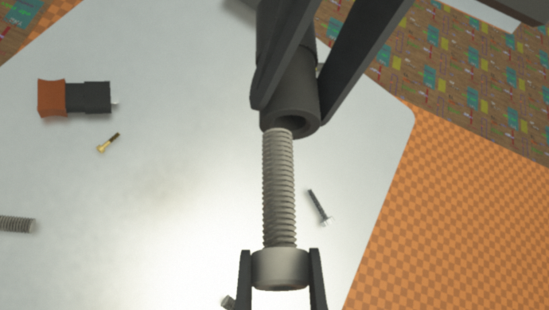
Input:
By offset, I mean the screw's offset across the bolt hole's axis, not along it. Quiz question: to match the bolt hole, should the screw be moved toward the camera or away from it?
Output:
Away from it
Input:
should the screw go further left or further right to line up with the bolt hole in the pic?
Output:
further right
